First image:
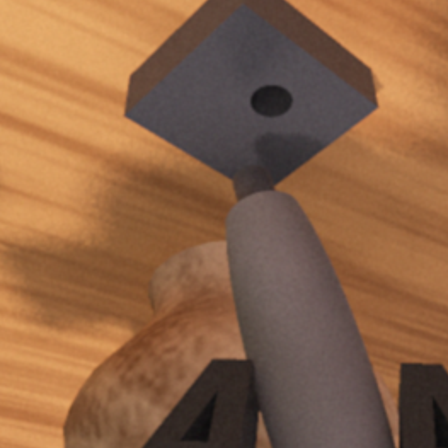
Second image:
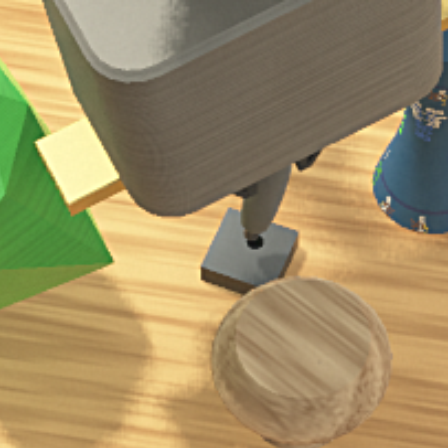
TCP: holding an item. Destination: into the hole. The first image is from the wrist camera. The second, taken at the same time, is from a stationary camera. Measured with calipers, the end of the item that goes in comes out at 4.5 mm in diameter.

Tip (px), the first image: [251, 178]
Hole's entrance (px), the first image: [271, 101]
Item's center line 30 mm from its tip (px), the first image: [324, 414]
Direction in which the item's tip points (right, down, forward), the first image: [-0.27, -0.70, 0.67]
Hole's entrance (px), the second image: [255, 241]
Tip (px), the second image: [250, 234]
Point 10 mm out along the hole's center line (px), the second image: [255, 223]
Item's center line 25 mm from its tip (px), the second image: [268, 180]
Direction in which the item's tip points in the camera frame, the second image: [-0.15, 0.45, 0.88]
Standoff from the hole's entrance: 1.0 cm
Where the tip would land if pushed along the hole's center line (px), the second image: [250, 253]
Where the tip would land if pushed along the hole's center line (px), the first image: [249, 120]
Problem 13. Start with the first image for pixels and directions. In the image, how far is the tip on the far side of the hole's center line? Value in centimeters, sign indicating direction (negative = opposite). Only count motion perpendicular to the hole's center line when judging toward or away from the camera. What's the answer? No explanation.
0.3
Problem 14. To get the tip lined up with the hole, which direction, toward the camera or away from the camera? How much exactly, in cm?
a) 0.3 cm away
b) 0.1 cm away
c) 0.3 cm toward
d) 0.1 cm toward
c
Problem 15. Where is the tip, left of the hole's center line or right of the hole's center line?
Left
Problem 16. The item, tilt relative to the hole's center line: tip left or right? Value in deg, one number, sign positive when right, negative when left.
-11
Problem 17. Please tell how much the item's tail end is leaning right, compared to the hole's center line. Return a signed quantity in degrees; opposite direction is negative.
11
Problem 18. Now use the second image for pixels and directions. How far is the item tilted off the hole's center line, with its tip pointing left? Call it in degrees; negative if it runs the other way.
10
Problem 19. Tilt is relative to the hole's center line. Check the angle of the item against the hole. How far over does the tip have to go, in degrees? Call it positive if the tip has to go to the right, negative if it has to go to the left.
+10°
